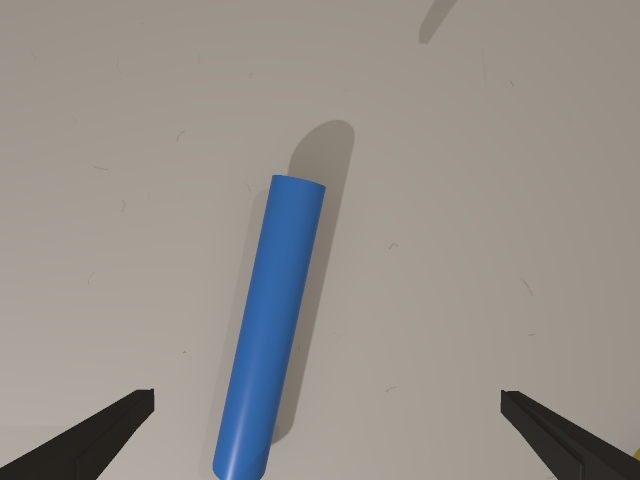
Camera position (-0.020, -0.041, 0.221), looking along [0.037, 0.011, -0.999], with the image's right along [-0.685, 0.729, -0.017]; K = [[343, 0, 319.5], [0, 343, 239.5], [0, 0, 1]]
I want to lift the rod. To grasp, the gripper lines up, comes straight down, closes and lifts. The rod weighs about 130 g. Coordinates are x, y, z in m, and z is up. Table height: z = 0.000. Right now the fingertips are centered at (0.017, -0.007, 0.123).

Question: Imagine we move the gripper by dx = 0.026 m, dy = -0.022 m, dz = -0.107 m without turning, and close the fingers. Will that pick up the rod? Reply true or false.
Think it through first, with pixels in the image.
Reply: Open fingertips: (187, 317) and (352, 317)
Their height above the table: 0.016 m
Way in: clear.
The fingers overlap it by 0.016 m from their tips.
Width at the pads: 0.034 m
Once gripped, the pads press on it about 15° from head-on.
Weight: about 130 g
Center of mass: (268, 325), 0.005 m horizontally from the middle of where it's gripped
The pads can hold that.
Answer: true
